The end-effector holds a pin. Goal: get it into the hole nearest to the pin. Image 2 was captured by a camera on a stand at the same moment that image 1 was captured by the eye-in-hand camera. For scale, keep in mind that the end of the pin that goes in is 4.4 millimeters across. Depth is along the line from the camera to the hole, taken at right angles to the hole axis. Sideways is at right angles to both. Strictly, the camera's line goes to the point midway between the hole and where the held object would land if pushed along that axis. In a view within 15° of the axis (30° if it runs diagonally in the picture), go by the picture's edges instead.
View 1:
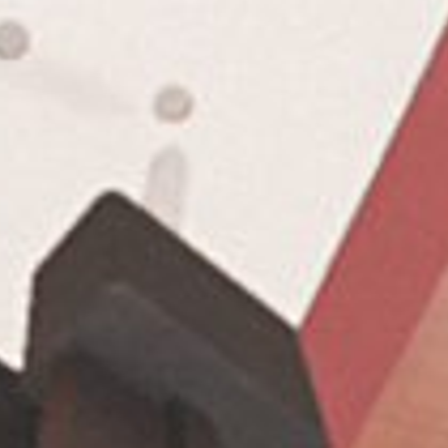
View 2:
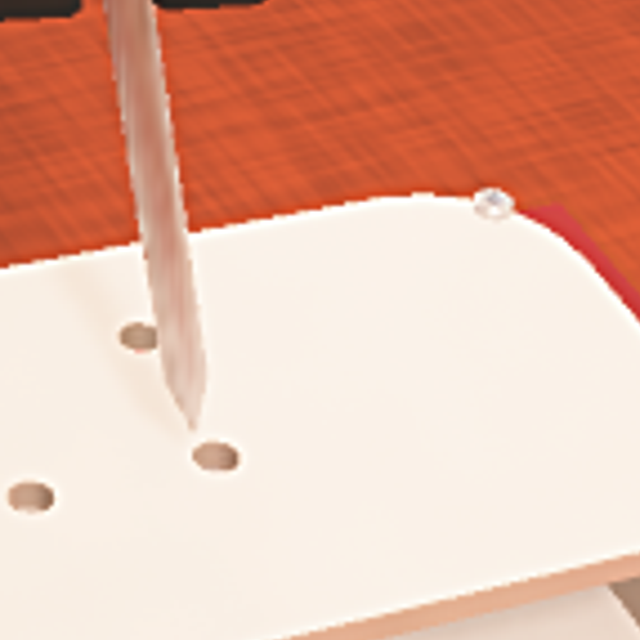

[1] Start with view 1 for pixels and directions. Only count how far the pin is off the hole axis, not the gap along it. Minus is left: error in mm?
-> -2 mm
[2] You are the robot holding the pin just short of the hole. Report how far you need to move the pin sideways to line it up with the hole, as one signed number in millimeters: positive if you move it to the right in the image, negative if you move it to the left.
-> +2 mm
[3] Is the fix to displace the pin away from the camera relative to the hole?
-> No
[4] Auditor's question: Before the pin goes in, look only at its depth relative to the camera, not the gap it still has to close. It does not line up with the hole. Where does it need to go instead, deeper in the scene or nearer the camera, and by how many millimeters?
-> Nearer the camera, 3 mm
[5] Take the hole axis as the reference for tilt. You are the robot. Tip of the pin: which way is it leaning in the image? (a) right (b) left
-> a
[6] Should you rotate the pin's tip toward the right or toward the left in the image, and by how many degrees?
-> Toward the left, 13°
